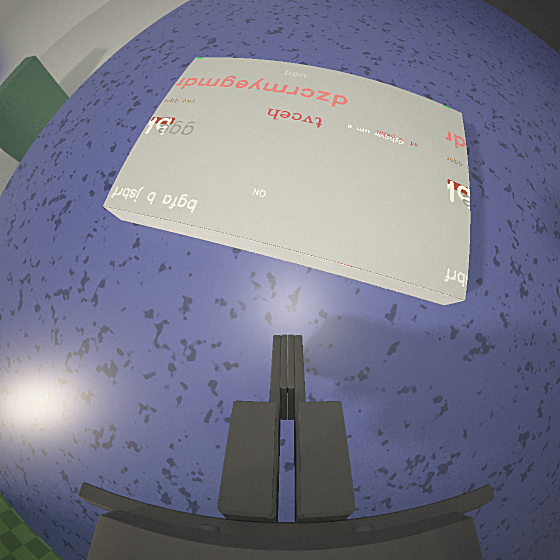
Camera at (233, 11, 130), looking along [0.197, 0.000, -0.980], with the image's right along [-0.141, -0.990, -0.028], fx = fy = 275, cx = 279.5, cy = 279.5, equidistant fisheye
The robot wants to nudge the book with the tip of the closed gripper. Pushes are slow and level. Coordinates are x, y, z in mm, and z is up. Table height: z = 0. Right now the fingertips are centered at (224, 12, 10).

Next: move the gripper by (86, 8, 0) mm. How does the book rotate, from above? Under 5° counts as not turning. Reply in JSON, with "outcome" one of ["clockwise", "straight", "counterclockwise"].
{"outcome": "clockwise"}

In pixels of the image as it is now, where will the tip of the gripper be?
(247, 180)

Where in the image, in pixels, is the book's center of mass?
(304, 145)
